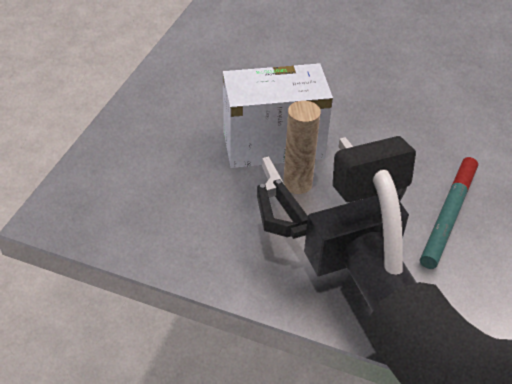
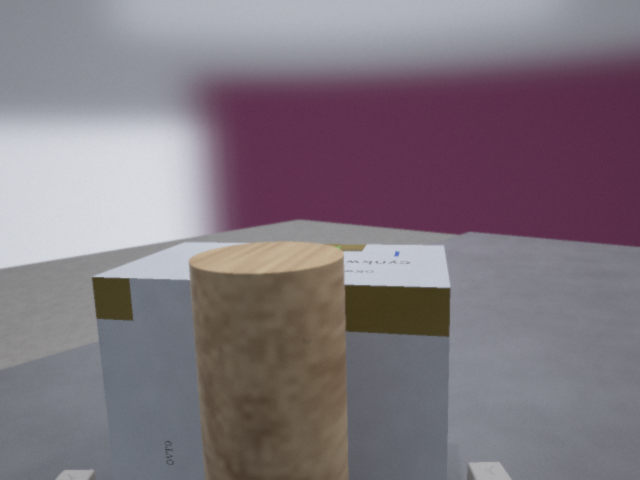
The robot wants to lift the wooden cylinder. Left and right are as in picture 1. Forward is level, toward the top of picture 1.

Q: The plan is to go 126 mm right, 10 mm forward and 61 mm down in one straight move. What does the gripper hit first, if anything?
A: The marker
